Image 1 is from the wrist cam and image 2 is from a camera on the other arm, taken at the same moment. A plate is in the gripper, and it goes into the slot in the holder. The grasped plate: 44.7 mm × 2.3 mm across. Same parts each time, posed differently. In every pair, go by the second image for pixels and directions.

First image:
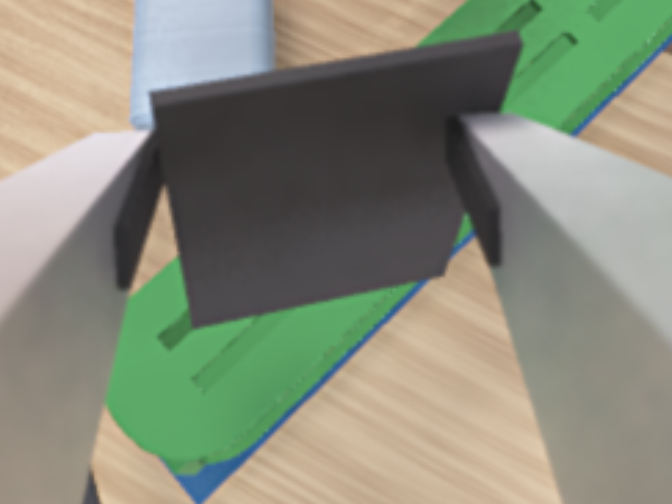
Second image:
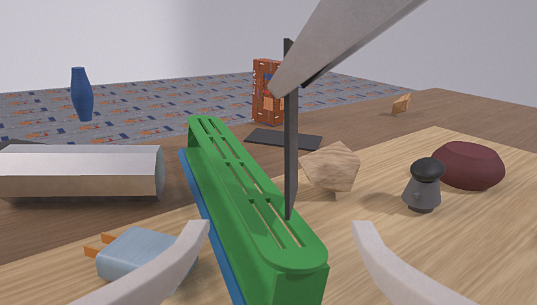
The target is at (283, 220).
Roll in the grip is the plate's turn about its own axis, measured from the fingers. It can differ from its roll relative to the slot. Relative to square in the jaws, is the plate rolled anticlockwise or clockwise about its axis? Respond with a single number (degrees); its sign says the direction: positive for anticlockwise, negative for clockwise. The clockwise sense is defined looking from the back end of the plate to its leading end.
9
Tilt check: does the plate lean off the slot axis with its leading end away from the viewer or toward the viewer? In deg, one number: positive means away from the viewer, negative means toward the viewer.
-5
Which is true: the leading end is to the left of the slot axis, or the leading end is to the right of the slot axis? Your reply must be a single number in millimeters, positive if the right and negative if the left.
2.8
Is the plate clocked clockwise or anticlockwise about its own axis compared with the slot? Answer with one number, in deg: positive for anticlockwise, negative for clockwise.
-30

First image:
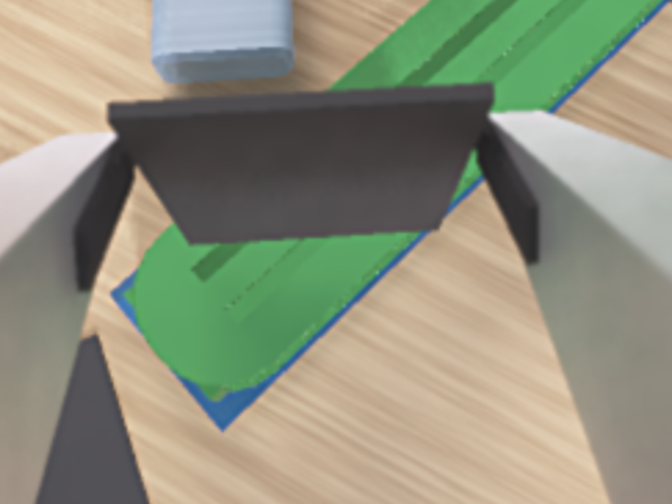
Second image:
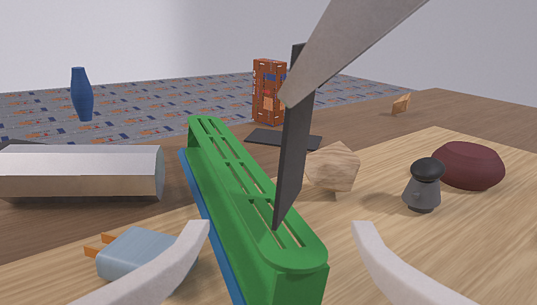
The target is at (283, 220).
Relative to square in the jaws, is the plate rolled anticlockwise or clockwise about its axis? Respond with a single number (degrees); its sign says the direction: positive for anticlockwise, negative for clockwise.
0
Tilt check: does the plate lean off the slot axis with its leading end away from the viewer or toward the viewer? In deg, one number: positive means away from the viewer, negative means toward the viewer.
2
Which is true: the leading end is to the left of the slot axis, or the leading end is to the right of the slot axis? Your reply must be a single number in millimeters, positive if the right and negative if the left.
1.2
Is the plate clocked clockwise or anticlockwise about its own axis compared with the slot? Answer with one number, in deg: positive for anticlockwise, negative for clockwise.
-39

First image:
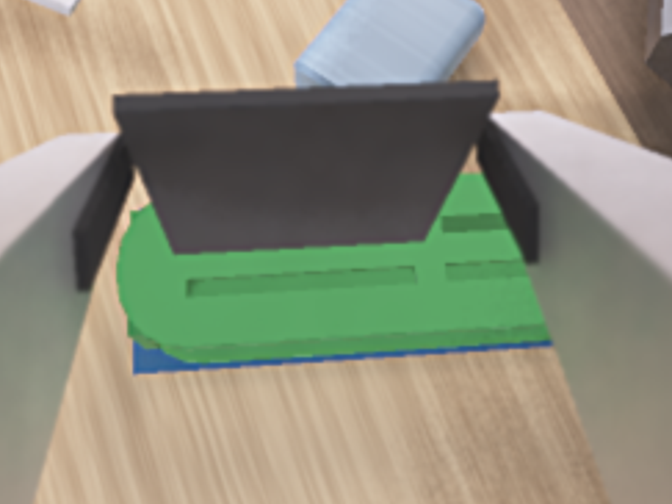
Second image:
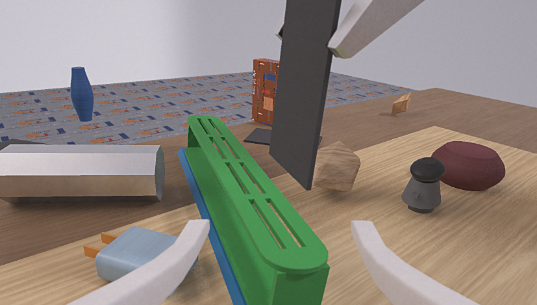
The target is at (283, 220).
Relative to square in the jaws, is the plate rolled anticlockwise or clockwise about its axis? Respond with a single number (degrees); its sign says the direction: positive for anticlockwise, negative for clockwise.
0
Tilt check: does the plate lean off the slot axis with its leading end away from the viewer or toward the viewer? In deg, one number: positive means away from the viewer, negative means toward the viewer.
0
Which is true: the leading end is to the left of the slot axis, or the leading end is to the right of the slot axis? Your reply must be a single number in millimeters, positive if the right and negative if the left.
-2.2
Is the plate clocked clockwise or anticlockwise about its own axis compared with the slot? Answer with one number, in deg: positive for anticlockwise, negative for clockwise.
0

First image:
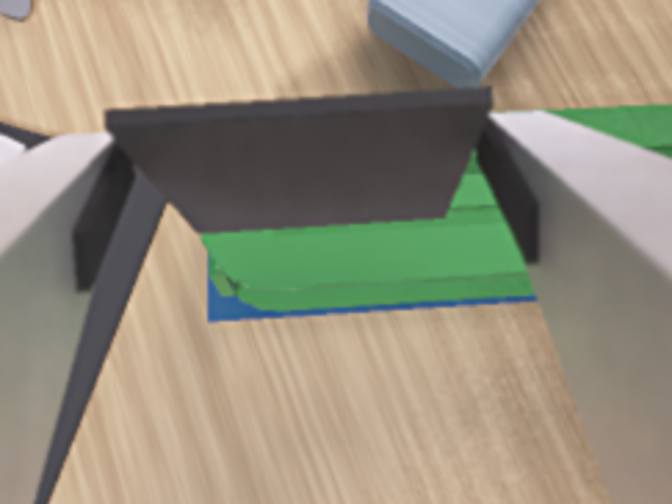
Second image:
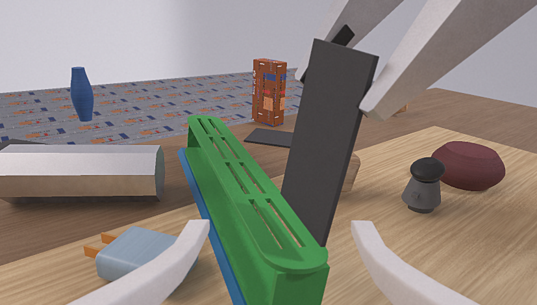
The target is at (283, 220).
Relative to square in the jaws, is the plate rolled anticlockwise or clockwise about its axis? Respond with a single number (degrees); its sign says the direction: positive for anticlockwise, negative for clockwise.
0
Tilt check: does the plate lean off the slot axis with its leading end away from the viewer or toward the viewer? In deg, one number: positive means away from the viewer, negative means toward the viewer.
1
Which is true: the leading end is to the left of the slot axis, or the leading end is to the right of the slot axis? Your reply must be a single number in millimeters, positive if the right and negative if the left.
7.7
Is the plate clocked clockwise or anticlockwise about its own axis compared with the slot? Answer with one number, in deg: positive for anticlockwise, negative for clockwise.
0
